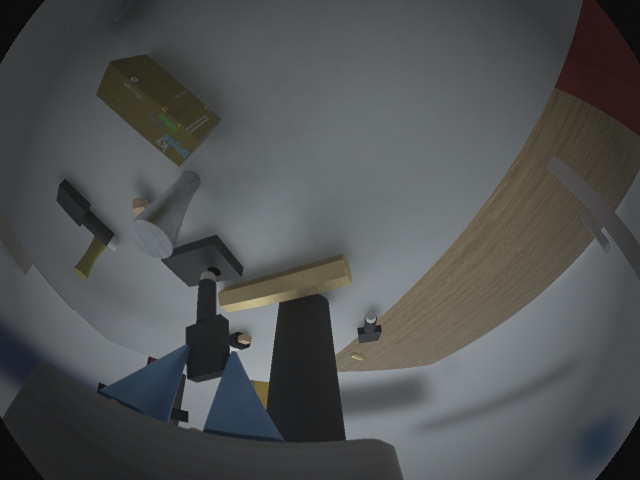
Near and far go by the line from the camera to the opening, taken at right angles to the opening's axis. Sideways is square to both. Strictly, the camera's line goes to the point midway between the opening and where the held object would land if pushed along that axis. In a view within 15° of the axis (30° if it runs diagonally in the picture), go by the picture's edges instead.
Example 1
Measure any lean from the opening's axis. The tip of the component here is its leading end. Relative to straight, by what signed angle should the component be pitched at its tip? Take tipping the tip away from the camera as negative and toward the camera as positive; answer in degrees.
+12.6°
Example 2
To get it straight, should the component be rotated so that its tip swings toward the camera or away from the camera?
Toward the camera
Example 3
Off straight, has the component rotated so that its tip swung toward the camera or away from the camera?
Away from the camera
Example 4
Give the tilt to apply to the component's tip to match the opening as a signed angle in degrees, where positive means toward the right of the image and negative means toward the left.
+10.6°
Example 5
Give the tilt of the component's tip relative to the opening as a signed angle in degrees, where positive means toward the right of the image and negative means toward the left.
-10.6°
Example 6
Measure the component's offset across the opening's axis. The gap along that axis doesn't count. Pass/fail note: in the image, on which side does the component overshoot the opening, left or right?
Left
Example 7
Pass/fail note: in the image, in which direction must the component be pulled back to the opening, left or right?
Right
